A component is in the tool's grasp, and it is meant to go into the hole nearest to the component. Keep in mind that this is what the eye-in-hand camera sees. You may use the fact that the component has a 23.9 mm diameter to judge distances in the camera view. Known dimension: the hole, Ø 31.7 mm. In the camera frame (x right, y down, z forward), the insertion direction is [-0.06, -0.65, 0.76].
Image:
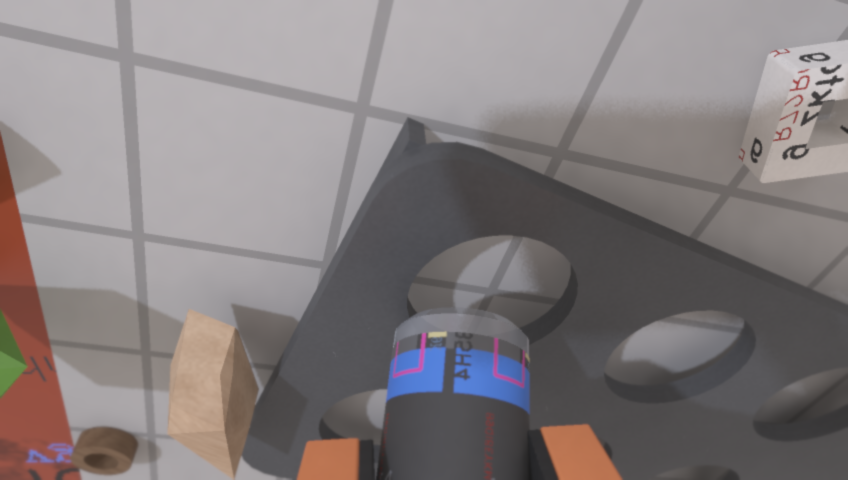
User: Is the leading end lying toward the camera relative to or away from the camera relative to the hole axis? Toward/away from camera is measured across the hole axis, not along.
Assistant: Away

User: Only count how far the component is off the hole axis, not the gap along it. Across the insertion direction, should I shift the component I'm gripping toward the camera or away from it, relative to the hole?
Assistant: I should shift it toward the camera.

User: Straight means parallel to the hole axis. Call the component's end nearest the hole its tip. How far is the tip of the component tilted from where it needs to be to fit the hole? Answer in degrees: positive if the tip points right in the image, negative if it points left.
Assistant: +12°

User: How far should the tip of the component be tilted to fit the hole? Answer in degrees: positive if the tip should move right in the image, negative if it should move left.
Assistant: -12°

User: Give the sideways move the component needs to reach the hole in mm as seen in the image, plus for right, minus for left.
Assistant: +6.4 mm

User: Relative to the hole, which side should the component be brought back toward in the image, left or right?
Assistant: Right

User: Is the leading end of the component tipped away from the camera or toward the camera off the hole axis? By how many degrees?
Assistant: Toward, 17°

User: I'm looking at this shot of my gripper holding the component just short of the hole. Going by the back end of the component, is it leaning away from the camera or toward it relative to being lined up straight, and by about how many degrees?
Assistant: Away from the camera, 17°
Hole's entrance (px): [492, 301]
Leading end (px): [461, 329]
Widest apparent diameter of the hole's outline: 172 px
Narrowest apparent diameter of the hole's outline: 117 px
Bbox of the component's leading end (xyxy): [407, 307, 517, 349]
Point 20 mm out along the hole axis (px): [511, 393]
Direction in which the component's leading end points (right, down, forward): [0.09, -0.86, 0.50]
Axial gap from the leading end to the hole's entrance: 4.9 mm
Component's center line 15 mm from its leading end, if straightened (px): [472, 401]
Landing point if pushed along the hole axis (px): [459, 309]
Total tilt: 21°
